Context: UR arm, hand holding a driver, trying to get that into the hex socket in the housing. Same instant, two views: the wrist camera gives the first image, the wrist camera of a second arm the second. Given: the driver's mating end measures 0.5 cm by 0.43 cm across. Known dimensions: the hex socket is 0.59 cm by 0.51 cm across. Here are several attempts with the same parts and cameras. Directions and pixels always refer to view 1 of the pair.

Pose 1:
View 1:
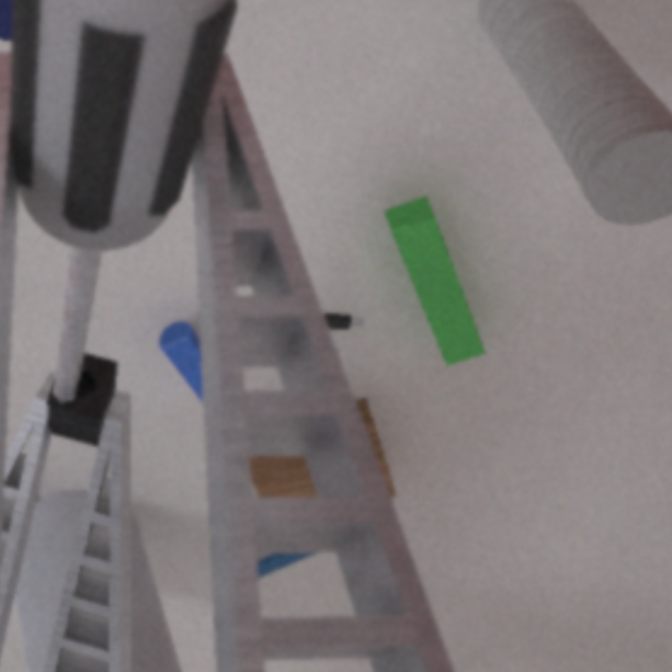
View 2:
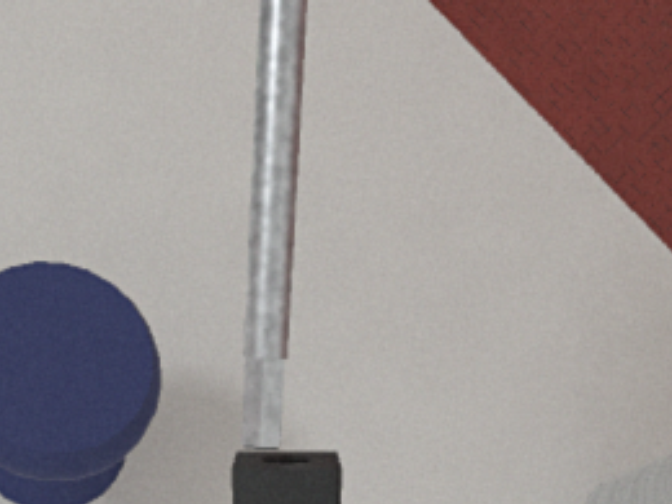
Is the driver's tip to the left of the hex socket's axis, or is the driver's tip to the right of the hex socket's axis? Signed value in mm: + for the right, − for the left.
-3.8
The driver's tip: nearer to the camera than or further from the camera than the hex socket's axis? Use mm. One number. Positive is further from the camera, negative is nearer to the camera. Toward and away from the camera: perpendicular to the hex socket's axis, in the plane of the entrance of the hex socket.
-2.2
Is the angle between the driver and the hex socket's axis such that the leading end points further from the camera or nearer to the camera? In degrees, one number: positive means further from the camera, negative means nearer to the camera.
-2
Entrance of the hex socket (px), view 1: (82, 383)

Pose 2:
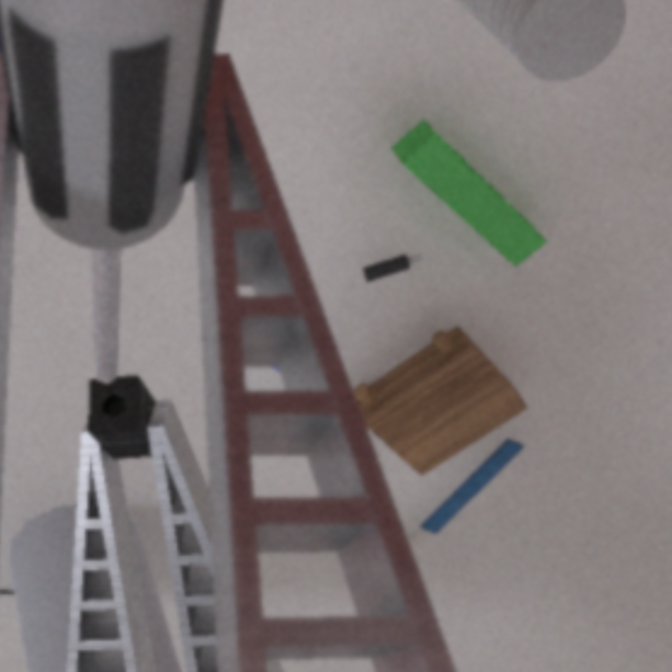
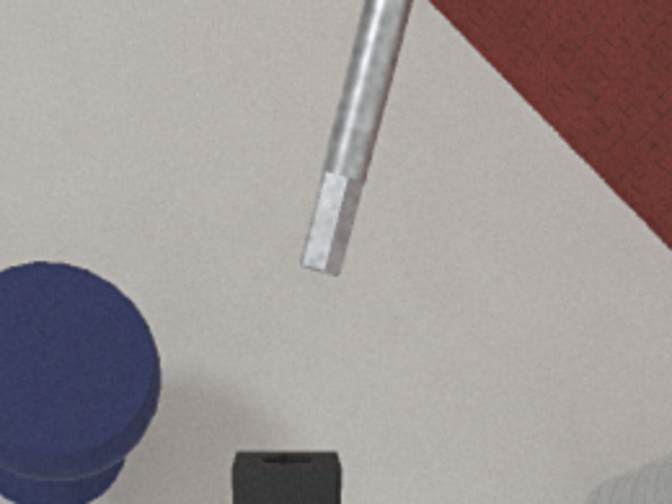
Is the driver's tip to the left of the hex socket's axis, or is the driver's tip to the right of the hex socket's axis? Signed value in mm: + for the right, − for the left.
3.5
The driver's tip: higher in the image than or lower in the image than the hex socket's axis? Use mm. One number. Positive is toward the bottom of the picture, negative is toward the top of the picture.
0.0
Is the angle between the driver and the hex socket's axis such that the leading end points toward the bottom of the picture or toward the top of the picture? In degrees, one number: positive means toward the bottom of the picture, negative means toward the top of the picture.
-2
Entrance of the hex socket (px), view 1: (114, 404)

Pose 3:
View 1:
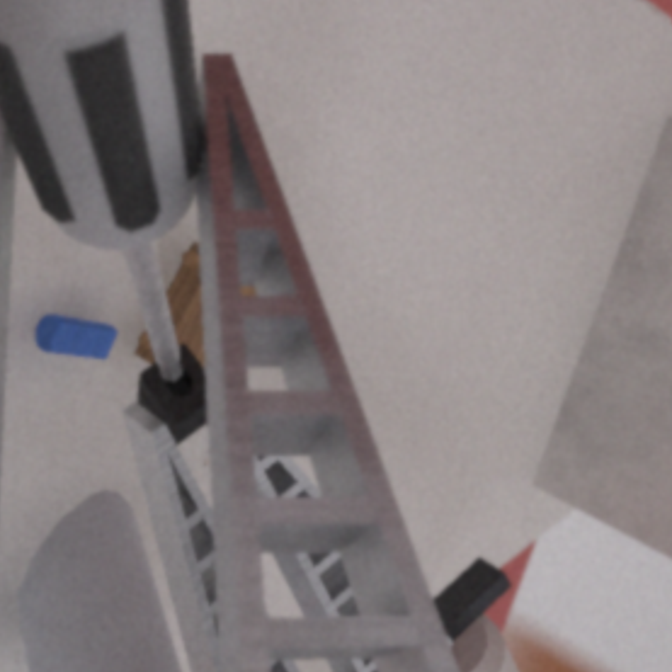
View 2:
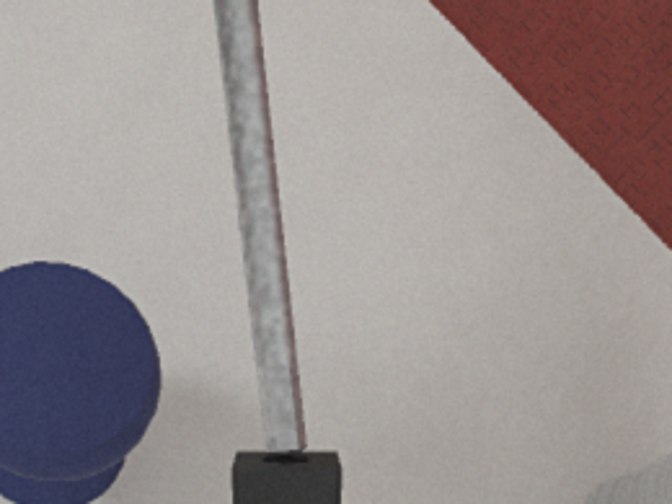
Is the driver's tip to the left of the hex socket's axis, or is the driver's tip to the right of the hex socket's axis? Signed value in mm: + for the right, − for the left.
-2.3
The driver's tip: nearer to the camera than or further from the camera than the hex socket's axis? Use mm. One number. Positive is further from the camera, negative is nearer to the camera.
2.0
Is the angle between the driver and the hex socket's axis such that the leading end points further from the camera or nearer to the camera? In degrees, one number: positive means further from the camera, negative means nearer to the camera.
2
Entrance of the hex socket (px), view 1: (179, 382)

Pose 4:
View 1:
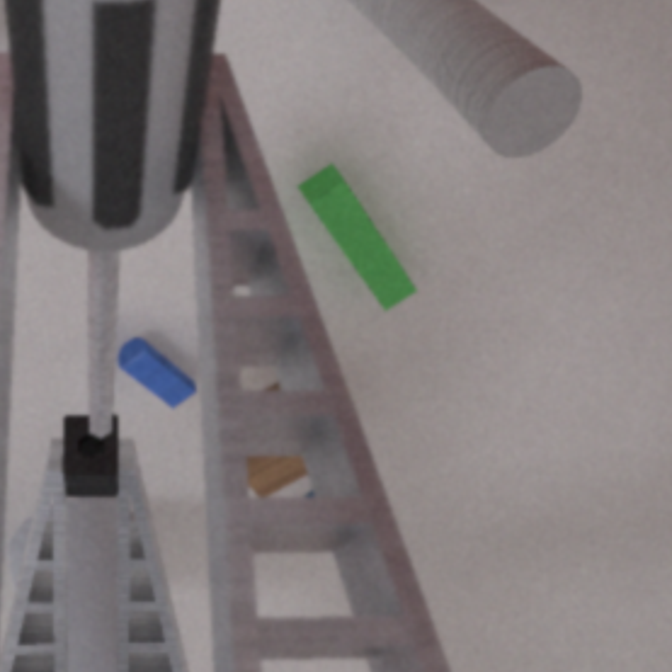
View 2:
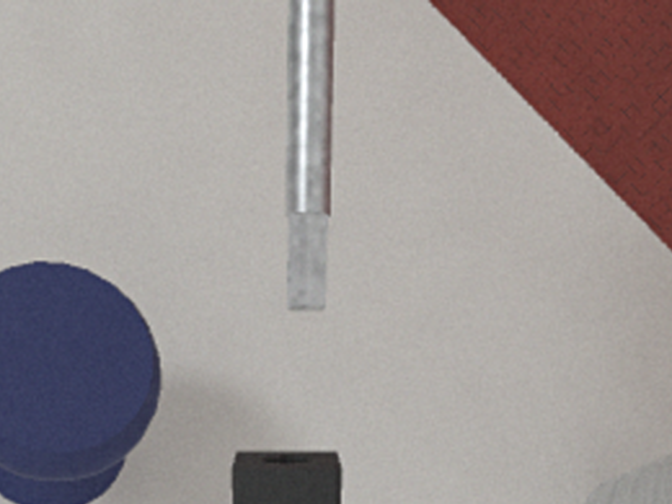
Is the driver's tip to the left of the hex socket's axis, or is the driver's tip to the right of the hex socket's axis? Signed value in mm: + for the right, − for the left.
2.2
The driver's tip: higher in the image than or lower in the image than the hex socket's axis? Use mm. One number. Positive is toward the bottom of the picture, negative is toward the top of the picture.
0.8
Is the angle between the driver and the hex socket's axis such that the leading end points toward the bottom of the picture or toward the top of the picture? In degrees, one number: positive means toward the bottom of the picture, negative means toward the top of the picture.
6
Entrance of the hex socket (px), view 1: (90, 444)

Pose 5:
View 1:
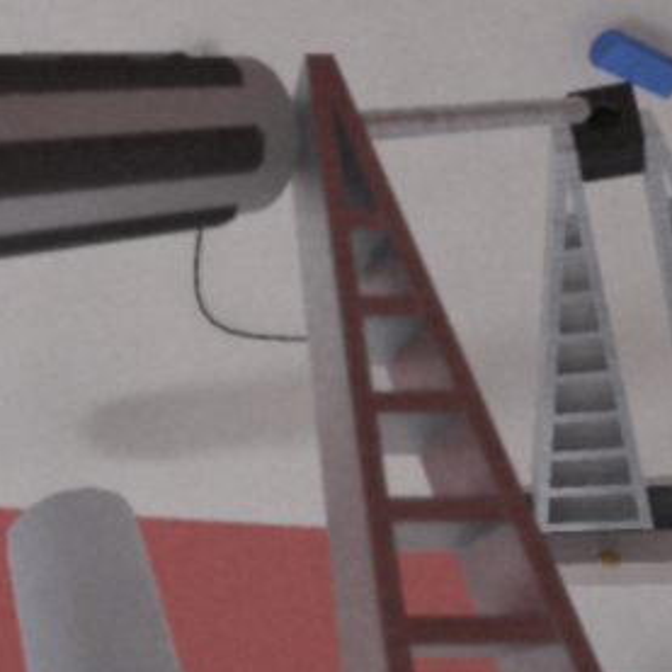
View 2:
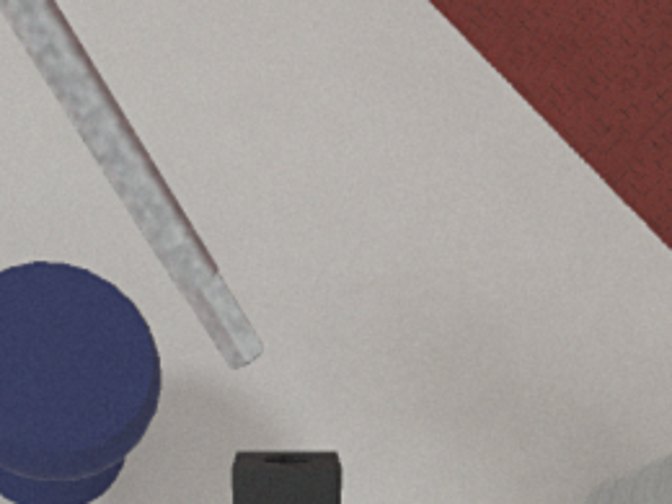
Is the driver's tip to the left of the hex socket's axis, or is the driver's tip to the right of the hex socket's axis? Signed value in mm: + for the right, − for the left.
-4.2
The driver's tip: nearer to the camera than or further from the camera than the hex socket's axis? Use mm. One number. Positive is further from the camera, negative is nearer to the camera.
-1.6
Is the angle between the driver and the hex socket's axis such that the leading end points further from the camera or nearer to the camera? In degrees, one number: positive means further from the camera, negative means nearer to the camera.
18
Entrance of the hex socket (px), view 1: (604, 117)

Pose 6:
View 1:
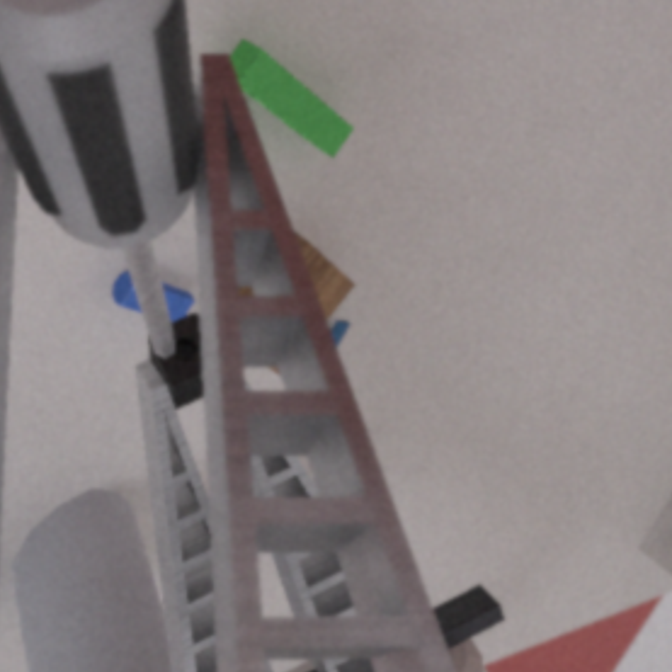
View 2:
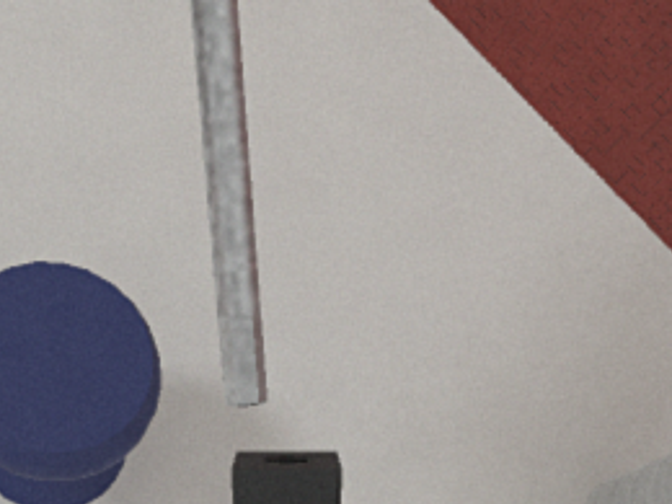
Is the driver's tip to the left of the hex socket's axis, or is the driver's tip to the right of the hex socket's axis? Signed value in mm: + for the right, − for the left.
-4.3
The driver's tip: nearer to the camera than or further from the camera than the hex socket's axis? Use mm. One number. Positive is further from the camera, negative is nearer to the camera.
-1.9
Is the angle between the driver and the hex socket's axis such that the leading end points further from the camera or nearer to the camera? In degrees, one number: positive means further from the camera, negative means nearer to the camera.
2
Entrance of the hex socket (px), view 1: (184, 348)
